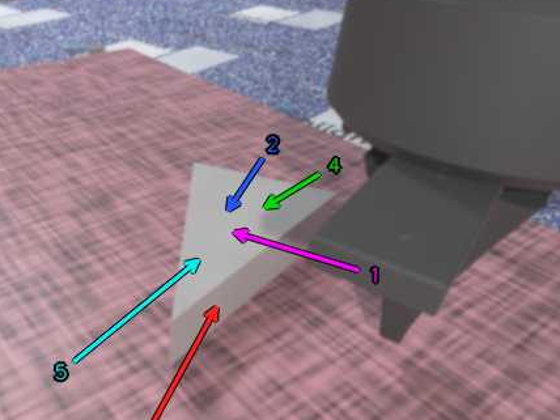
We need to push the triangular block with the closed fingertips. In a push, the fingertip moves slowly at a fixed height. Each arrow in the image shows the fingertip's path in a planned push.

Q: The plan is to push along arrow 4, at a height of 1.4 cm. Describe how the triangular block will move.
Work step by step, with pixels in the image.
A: The push goes from (318, 174) to (266, 206).
In the image, it goes mostly left.
The center of mass is at (236, 235). Projected to the push's height, it's at (237, 226).
The push's line passes through the center of mass.
Pushing left, through the center of mass, slides it with almost no turn.
Answer: It slides along with almost no turn.
